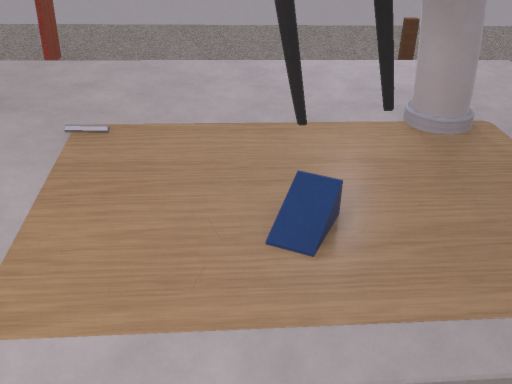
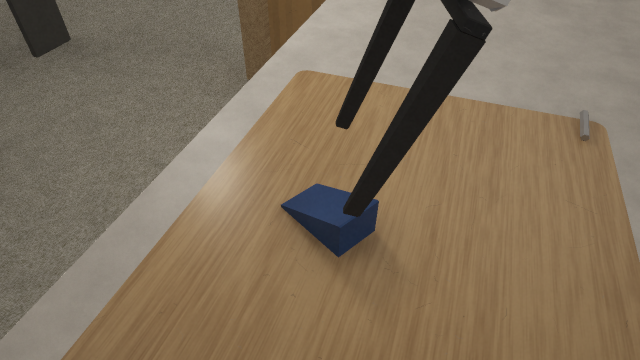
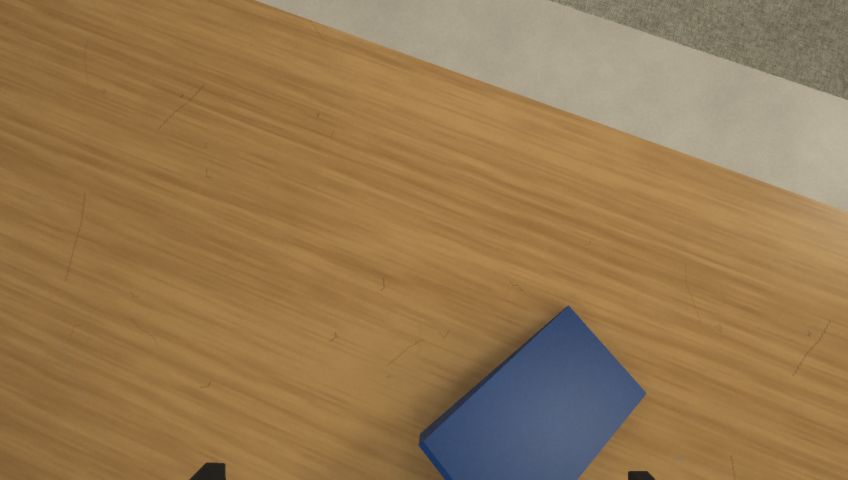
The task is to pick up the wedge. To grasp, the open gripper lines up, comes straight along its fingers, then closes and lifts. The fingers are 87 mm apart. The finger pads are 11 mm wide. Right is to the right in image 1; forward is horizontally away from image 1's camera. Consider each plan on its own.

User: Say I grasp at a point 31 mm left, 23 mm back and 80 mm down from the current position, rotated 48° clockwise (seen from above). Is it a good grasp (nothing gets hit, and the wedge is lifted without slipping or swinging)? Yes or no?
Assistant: Yes

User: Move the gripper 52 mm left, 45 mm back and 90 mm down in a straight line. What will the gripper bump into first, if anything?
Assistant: The wedge

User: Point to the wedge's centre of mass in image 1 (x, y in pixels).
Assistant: (308, 210)

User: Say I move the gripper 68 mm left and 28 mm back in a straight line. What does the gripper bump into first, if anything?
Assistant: Nothing

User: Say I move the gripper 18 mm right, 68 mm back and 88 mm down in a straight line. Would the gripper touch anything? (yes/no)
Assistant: no
